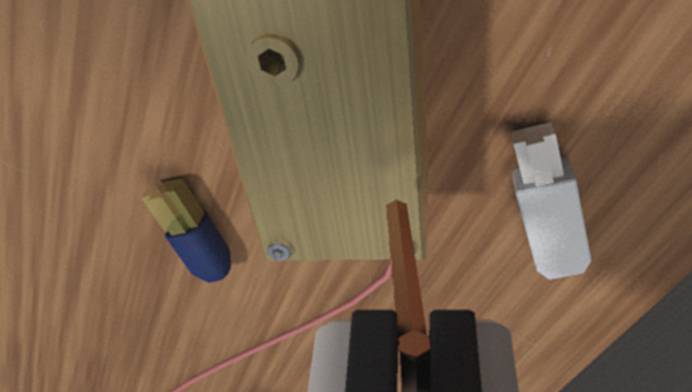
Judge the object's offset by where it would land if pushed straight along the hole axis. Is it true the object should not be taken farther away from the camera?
Yes
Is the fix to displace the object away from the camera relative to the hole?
No
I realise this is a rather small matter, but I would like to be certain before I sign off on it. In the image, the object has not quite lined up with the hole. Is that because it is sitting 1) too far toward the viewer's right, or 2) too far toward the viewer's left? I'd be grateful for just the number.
1
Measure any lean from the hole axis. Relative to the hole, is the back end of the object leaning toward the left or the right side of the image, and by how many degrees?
Toward the right side, 6 degrees
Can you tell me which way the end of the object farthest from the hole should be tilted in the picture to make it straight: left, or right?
Left
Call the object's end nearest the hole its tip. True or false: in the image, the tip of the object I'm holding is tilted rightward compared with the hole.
False
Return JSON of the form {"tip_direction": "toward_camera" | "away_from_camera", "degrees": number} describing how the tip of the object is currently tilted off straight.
{"tip_direction": "away_from_camera", "degrees": 8}
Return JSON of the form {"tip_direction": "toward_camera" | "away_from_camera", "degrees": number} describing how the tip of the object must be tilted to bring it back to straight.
{"tip_direction": "toward_camera", "degrees": 8}
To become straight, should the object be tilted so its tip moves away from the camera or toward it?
It should be tilted so its tip moves toward the camera.
